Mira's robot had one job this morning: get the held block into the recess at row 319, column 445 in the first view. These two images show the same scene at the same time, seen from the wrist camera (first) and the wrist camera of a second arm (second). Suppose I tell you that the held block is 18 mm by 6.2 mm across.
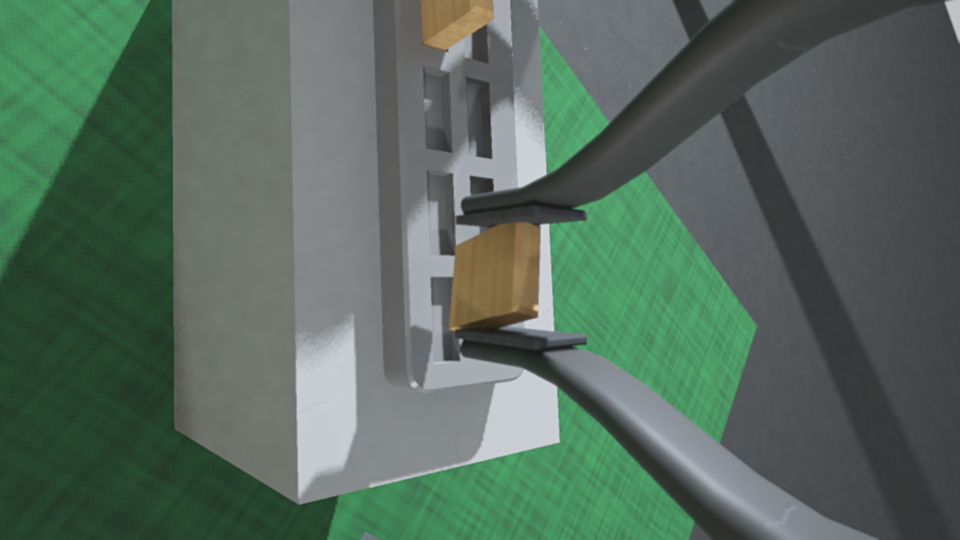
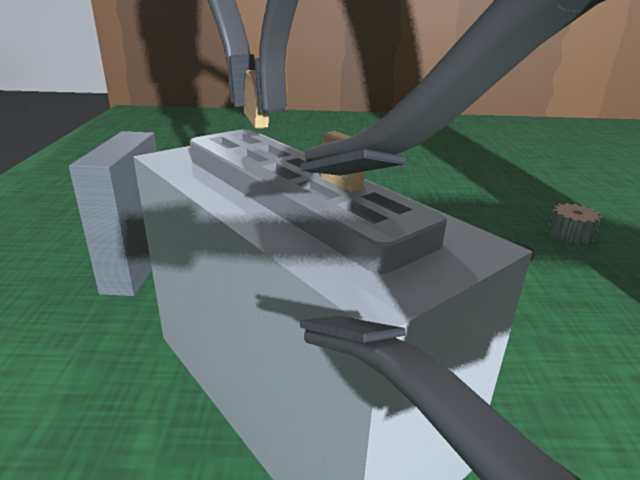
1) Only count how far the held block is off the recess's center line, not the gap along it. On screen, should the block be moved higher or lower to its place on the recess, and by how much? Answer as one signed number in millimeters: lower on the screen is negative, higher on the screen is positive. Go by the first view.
-6 mm

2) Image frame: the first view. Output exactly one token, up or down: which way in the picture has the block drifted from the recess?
up

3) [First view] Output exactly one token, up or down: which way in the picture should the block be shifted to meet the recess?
down

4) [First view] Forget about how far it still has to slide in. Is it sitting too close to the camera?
Yes

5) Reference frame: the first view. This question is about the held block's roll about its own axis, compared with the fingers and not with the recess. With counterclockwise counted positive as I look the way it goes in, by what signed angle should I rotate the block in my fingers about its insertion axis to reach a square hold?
14°

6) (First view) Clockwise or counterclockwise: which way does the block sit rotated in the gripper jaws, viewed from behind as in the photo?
Clockwise

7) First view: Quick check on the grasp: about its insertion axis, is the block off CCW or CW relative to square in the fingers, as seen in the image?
CW

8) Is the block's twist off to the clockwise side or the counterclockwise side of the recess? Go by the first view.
clockwise

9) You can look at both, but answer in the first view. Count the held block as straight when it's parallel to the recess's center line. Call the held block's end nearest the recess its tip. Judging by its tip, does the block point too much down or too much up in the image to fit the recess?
down

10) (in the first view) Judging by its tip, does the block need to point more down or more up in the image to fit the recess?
up

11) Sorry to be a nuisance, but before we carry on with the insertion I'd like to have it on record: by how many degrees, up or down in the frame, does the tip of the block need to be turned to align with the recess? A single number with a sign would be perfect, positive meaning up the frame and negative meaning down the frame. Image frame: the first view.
+9°
